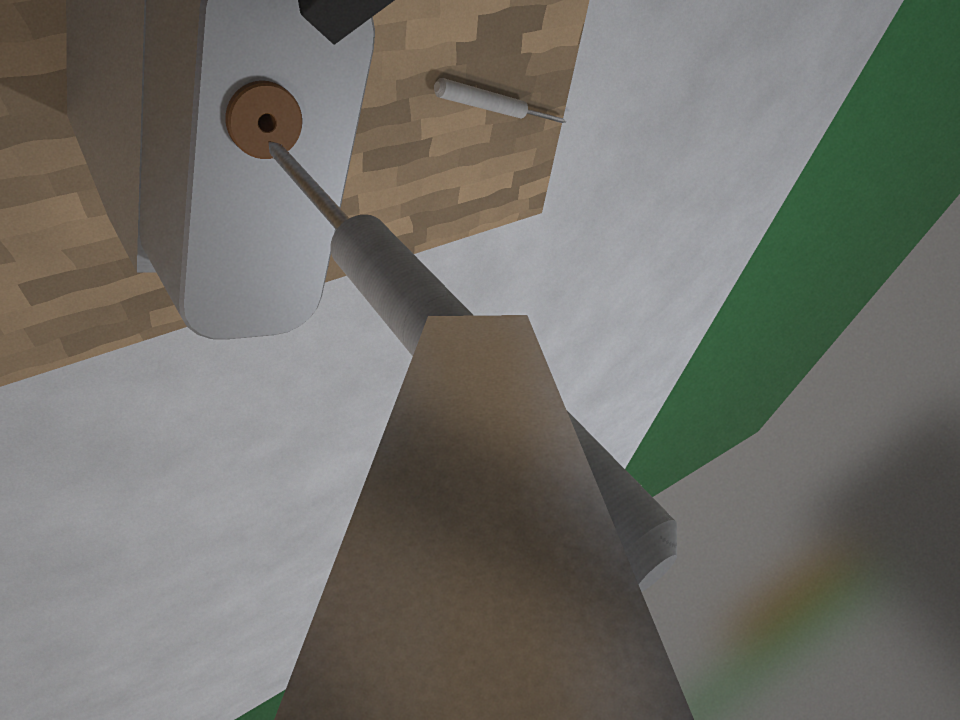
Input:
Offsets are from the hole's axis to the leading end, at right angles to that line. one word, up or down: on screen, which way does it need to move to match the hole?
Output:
down

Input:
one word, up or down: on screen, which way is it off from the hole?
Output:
up

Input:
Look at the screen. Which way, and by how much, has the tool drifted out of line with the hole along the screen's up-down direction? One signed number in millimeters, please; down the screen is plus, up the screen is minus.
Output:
-4.6 mm

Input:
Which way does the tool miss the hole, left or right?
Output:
left

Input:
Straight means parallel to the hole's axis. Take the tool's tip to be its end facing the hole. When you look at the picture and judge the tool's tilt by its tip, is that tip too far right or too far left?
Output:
The tip is too far right.
